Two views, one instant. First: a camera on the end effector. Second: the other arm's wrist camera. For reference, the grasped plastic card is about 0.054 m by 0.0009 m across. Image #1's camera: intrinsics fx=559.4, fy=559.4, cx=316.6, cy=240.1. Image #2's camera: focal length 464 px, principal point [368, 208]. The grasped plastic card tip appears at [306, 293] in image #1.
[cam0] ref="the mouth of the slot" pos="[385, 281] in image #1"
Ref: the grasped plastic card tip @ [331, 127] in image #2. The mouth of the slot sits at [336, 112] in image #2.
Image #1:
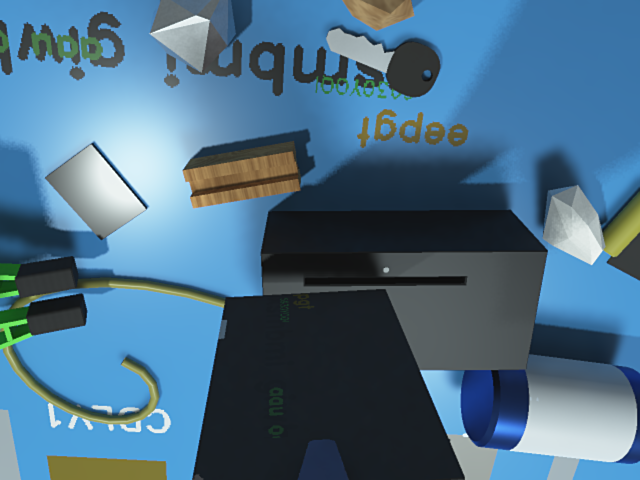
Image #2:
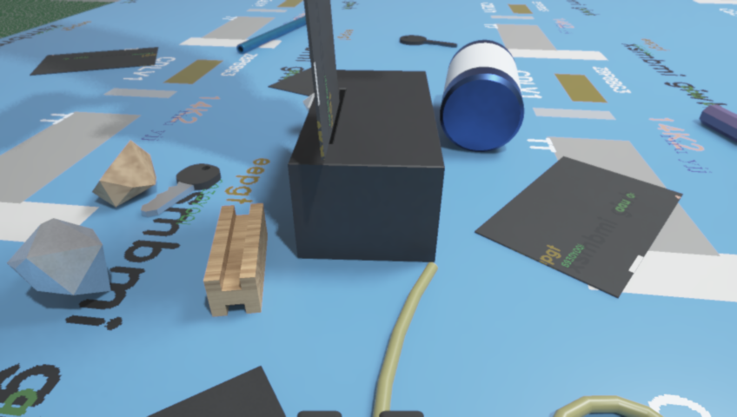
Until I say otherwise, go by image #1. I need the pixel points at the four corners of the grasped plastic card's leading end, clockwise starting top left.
[229, 296], [381, 288], [381, 291], [230, 299]
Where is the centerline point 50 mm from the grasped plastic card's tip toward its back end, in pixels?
[316, 380]
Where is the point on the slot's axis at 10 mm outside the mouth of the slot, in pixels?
[389, 295]
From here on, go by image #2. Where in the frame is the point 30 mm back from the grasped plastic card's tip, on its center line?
[322, 32]
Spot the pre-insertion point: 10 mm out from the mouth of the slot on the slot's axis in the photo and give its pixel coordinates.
[335, 87]
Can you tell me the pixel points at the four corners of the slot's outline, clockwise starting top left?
[339, 88], [345, 88], [332, 143], [324, 143]
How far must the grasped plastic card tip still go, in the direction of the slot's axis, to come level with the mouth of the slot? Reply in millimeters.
5.9 mm
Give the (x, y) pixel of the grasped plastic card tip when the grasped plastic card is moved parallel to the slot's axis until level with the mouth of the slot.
[332, 142]
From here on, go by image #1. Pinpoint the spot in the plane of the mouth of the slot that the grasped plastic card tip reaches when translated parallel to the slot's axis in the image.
[306, 285]
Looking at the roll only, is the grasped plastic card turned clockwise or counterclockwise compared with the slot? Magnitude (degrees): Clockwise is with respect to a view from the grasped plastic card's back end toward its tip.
counterclockwise, 1.1°
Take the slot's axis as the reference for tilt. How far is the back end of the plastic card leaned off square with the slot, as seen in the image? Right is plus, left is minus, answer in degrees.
3.7°
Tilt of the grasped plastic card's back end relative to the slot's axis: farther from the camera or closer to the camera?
closer
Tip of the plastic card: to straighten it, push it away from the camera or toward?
Toward
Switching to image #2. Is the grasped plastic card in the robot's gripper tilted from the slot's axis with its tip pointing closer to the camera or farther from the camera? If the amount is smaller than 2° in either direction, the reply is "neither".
closer
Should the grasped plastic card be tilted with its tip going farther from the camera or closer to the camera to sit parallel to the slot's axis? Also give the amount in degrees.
farther, 3.7°
